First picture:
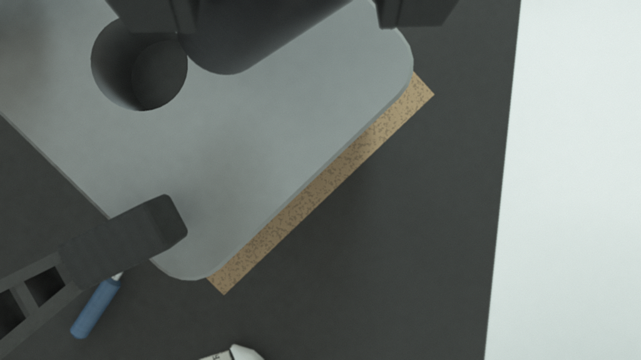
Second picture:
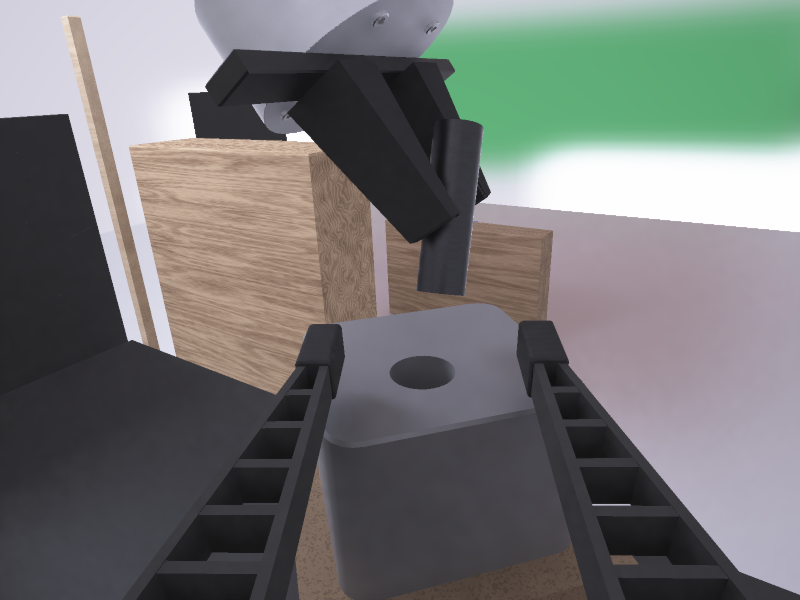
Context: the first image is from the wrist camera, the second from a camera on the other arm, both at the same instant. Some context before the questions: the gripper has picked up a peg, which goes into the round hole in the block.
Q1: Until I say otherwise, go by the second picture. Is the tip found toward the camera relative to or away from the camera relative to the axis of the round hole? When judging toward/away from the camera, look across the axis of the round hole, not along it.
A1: Away

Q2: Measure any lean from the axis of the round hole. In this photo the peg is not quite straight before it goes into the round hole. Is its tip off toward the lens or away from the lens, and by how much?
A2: Toward the lens, 20°

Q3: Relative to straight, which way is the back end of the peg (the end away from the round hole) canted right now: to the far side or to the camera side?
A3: Far side

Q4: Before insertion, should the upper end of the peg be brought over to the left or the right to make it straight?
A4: left

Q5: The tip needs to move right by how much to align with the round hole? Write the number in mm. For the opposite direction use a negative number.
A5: -5.8

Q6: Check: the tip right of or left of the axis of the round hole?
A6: Right
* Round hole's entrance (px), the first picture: [139, 63]
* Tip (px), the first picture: [222, 29]
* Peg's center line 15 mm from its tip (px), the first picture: [246, 2]
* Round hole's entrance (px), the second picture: [422, 371]
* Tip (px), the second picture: [440, 292]
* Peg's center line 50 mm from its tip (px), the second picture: [458, 132]
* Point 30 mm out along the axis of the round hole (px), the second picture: [420, 276]
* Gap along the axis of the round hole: 17.5 mm
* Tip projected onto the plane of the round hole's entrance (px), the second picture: [440, 342]
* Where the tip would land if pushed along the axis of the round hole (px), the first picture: [235, 49]

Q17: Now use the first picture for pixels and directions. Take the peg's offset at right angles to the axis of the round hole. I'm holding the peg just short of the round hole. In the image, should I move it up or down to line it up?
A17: down

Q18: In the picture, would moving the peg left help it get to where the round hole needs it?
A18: Yes

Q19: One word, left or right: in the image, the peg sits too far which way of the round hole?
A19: right
